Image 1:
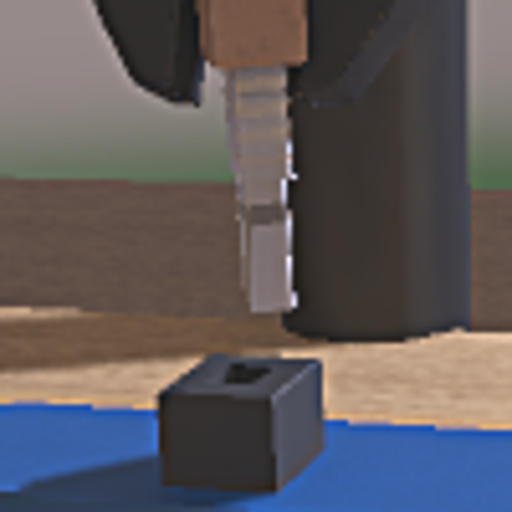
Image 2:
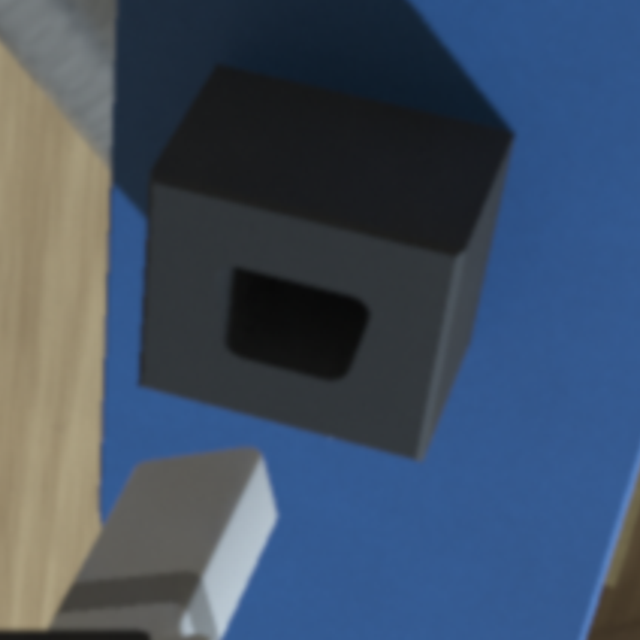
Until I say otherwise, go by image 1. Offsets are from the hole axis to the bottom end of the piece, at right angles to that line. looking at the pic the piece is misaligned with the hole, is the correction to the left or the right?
to the left
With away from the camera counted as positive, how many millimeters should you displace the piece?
3.0 mm
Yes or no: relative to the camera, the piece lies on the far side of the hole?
No
